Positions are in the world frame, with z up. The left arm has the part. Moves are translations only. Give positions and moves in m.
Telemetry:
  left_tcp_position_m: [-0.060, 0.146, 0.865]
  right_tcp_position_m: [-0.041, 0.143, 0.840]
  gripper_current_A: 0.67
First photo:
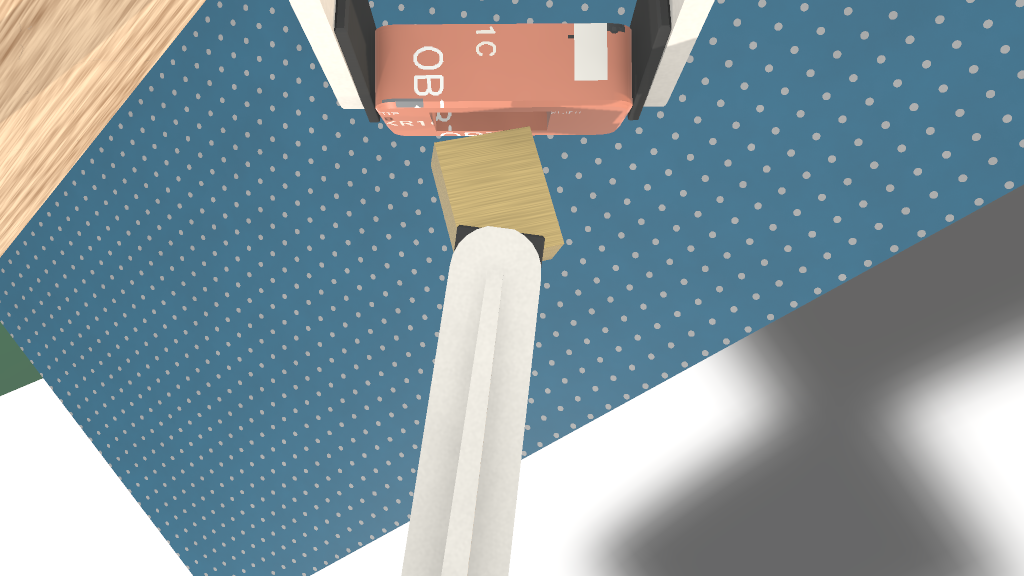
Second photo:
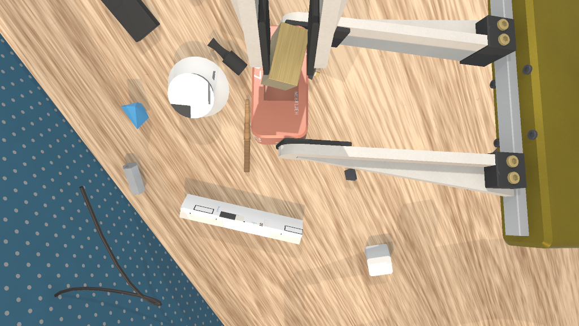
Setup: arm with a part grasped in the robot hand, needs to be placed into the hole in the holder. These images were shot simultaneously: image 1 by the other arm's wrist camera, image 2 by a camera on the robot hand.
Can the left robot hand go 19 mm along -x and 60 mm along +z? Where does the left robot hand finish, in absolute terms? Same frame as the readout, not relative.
[-0.079, 0.146, 0.925]
